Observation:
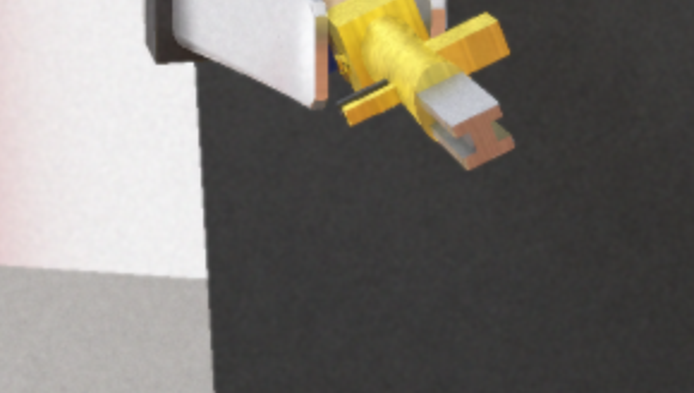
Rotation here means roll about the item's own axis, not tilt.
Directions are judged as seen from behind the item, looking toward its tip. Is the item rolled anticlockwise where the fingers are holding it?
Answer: no
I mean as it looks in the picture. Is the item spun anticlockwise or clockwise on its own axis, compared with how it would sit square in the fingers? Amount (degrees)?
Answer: 22 degrees anticlockwise
